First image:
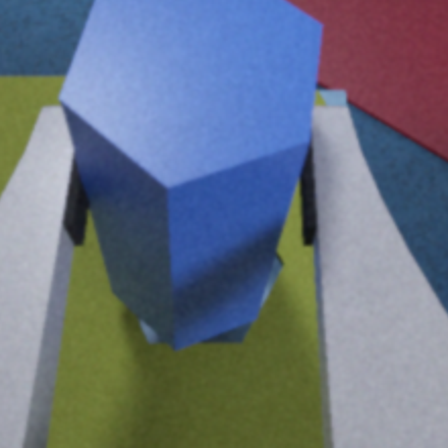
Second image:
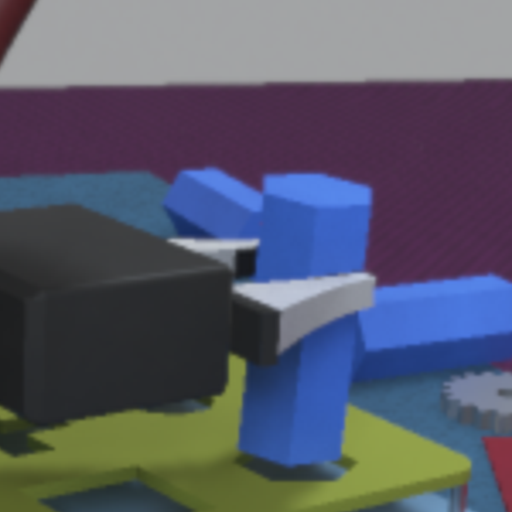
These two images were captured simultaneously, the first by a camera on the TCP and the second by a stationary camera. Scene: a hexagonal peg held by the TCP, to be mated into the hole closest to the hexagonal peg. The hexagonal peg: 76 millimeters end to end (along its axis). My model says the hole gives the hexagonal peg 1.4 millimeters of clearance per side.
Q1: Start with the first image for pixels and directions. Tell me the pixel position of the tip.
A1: (192, 264)
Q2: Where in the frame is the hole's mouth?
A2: (198, 263)
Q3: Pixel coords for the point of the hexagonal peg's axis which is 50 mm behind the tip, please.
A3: (195, 154)
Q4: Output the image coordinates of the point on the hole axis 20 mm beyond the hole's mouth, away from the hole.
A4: (193, 229)
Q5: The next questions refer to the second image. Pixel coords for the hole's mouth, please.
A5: (295, 461)
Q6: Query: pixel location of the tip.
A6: (289, 443)
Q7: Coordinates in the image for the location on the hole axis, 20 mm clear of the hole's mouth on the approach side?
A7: (299, 395)
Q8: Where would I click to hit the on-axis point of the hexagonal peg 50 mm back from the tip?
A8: (307, 278)
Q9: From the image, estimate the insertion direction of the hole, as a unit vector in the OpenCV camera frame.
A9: [-0.09, 0.94, 0.34]
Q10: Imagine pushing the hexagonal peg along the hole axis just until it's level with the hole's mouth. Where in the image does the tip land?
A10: (288, 461)
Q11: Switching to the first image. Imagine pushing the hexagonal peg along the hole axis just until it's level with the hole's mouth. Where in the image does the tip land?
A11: (193, 272)
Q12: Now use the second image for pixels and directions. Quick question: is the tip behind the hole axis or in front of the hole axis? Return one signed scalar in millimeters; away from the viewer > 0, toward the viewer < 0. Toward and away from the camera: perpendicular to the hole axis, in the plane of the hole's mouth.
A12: -0.6
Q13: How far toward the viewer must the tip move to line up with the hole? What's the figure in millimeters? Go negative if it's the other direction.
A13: -0.6
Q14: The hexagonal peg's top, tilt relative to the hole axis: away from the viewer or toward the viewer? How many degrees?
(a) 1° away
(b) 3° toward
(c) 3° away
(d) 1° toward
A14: b
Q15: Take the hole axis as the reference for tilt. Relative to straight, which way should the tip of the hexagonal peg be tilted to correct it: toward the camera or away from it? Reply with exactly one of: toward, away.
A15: toward
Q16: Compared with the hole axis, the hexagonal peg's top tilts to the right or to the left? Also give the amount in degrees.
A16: right, 3°
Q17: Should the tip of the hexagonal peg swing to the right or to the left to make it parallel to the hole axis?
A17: right
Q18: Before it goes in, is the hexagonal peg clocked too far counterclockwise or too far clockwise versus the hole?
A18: counterclockwise
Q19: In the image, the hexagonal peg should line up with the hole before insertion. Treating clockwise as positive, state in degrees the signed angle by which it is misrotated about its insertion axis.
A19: -21°
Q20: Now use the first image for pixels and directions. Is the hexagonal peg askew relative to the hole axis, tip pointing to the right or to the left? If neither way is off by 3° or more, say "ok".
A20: left
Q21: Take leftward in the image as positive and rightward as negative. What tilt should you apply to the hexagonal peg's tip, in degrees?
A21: -4°
